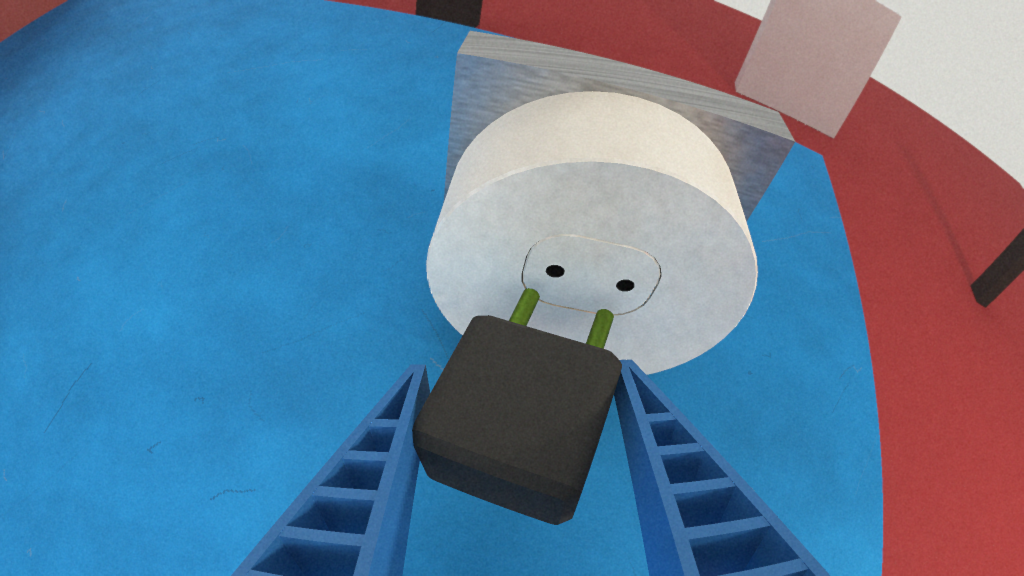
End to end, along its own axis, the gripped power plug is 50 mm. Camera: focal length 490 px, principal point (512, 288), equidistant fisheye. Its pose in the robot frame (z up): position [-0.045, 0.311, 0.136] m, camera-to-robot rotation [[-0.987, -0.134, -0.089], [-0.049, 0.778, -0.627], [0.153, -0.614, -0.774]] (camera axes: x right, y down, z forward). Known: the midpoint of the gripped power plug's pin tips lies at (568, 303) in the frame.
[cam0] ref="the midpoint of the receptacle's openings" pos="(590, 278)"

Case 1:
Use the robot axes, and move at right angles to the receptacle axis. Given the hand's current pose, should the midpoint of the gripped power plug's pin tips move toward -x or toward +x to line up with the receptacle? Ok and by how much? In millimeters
5.4 mm -x
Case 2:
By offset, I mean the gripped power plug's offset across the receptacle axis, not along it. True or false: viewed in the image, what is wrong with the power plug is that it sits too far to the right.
False
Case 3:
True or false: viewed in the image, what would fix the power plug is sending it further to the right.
True
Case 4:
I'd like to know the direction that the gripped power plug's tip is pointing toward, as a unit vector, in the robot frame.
[-0.32, -0.95, 0.00]
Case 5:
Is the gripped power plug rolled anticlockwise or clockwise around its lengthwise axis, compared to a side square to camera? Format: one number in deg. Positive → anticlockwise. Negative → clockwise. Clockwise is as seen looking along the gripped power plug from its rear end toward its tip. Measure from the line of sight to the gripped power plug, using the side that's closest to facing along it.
10
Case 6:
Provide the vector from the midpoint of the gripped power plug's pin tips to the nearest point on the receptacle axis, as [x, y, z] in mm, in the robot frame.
[-5.4, 0.4, 0.2]
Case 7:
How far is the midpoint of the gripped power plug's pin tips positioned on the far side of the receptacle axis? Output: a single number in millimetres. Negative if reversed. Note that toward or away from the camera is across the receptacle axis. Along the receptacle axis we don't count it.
-1.1
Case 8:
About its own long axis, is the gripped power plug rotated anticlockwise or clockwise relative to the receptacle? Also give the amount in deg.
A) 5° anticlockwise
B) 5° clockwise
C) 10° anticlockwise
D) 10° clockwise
C
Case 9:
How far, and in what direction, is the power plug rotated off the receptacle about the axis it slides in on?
10 degrees counterclockwise
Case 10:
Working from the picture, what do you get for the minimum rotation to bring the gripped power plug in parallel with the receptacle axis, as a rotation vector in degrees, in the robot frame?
[0, 0, 14]
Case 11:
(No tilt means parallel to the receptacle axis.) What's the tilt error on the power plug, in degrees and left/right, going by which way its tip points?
14° right
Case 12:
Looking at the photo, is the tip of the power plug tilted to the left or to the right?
To the right.
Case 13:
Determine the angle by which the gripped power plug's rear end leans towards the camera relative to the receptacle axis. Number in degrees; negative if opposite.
3
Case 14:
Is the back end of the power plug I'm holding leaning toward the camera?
Yes.
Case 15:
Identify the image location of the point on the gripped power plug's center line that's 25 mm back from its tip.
(534, 385)
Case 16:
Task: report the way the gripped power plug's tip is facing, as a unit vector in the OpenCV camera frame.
[0.36, -0.69, 0.62]
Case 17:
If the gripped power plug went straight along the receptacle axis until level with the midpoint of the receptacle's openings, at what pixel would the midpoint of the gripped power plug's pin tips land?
(570, 274)
